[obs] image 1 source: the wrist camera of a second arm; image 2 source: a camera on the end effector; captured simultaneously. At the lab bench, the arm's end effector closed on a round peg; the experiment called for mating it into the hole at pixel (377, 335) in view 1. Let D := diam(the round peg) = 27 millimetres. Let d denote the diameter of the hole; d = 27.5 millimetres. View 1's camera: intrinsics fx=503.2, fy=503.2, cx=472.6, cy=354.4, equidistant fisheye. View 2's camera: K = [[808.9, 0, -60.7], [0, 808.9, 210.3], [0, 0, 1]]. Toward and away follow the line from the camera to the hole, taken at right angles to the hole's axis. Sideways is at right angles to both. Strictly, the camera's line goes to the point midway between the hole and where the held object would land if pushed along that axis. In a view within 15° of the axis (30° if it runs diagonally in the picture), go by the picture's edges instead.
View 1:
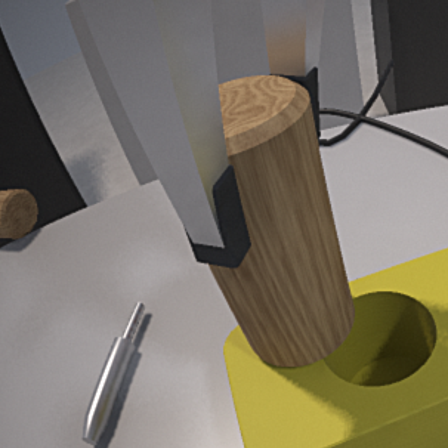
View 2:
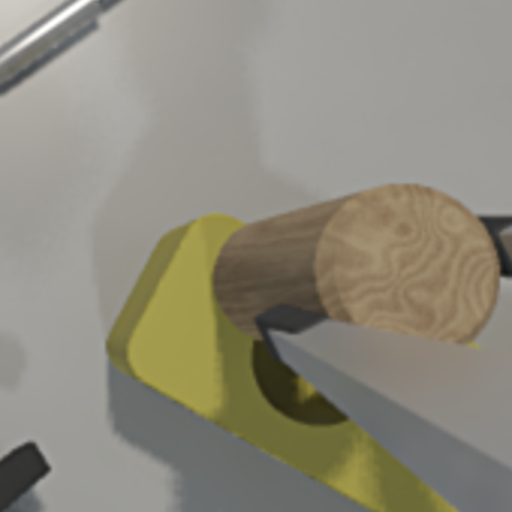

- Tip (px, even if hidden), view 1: (301, 324)
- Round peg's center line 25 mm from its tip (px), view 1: (274, 249)
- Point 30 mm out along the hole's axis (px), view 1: (356, 239)
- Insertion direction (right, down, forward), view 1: [-0.01, 0.56, 0.83]
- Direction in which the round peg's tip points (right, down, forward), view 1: [-0.03, 0.56, 0.83]
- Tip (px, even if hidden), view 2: (273, 280)
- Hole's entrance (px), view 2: (316, 361)
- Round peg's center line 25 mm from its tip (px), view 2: (320, 277)
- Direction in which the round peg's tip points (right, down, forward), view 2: [0.05, 0.11, 0.99]
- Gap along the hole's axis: 0.03 cm
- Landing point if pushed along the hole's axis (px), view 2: (272, 280)
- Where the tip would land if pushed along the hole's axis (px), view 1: (302, 325)

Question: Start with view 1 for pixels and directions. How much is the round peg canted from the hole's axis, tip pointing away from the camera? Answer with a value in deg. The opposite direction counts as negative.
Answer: 0

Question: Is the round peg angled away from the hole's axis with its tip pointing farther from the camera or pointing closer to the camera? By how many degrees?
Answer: 0°

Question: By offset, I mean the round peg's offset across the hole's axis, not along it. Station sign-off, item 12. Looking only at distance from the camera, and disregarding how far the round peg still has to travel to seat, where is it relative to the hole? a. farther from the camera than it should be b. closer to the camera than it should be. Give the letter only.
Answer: a

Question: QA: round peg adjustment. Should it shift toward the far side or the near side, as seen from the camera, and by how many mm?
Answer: Near side, 10.5 mm

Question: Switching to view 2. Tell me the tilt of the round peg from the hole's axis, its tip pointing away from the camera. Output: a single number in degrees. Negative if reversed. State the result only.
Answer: -1
